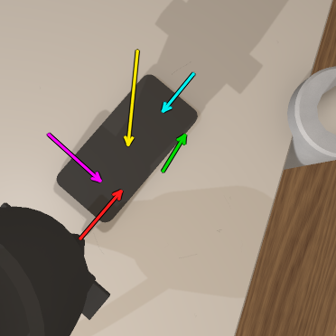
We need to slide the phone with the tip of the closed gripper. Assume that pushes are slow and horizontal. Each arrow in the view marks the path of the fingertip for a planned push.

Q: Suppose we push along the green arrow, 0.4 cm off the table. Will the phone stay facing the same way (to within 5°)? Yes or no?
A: Yes
